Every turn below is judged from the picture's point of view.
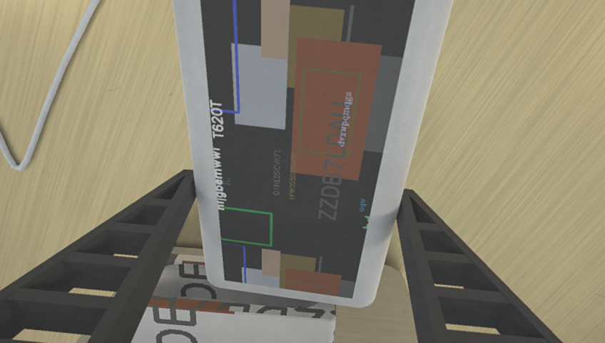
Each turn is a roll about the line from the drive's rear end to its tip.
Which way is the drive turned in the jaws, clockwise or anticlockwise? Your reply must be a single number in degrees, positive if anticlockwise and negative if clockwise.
-3

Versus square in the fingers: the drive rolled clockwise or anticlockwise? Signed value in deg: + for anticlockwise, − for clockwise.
-3
